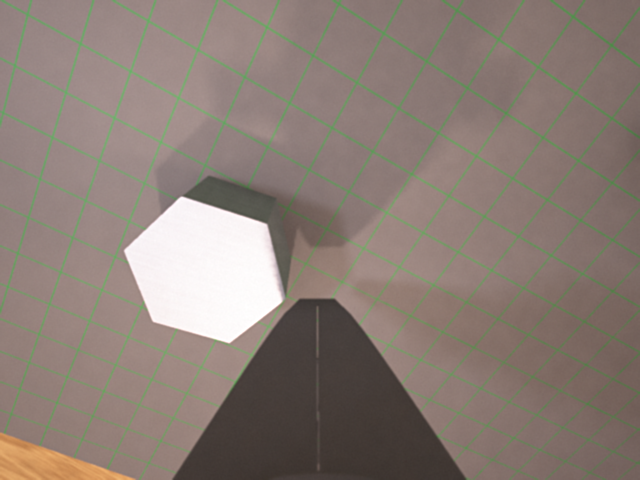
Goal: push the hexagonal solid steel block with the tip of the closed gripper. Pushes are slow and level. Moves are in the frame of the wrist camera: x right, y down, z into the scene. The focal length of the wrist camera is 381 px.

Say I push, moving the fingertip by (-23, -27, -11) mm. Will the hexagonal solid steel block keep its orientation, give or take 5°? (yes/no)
no

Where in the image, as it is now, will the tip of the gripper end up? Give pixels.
(265, 247)
